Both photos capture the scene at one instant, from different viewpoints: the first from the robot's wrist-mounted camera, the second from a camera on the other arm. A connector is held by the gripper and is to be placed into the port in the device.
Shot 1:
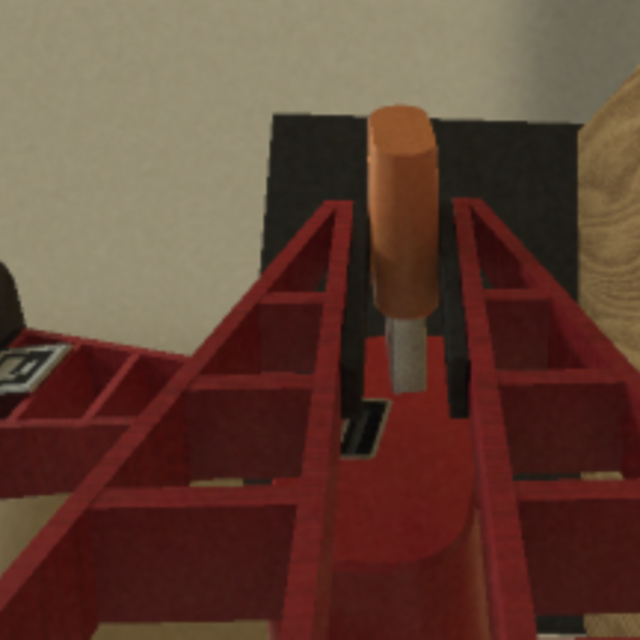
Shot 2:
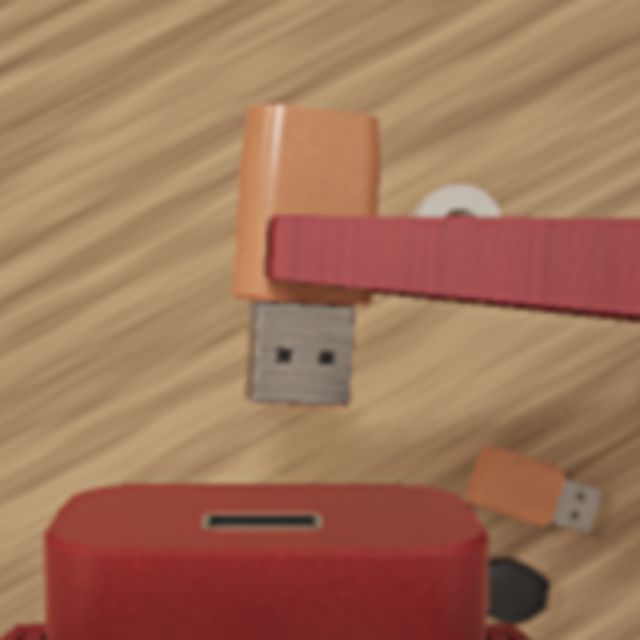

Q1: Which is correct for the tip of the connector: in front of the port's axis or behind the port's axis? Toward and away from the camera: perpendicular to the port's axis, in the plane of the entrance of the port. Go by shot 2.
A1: Behind

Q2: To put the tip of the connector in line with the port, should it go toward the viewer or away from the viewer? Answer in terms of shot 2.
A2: Toward

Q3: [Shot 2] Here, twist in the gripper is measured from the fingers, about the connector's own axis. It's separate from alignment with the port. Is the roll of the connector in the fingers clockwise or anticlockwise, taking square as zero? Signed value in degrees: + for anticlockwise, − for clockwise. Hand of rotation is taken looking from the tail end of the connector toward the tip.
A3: 5

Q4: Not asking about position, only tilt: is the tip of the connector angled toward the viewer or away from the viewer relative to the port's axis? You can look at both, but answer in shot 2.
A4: Toward

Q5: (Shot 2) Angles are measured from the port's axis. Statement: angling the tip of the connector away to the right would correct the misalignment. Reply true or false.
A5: true

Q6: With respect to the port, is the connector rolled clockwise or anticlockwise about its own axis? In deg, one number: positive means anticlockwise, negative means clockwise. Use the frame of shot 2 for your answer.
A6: 16

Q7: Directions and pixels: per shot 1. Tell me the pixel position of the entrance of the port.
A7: (363, 427)

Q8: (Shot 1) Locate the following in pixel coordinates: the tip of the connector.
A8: (404, 365)

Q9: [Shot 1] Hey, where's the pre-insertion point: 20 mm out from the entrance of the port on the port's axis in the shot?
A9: (349, 297)

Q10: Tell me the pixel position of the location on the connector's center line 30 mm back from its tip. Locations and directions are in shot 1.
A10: (402, 159)

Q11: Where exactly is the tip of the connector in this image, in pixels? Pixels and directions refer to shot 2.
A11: (296, 402)

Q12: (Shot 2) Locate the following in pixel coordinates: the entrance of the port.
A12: (262, 521)

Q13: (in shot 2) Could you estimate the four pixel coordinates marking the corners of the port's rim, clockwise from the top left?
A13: (209, 515), (314, 515), (316, 527), (207, 527)

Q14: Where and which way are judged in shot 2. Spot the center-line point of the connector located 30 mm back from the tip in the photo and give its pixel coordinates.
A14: (311, 151)

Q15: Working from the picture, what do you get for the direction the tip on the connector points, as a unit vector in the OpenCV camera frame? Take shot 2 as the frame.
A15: [-0.06, 1.00, 0.05]

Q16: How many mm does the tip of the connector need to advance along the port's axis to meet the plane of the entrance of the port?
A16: 12.4 mm

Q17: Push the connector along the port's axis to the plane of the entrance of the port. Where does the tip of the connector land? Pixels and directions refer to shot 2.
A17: (296, 502)

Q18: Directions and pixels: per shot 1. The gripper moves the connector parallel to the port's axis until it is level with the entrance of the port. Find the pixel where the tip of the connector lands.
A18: (413, 448)

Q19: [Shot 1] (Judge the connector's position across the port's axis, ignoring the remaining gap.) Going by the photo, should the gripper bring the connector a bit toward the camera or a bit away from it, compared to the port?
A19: A bit away from the camera, 6.0 mm.

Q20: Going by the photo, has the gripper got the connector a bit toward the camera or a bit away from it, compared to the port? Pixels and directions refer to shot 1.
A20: A bit toward the camera, 6.0 mm.
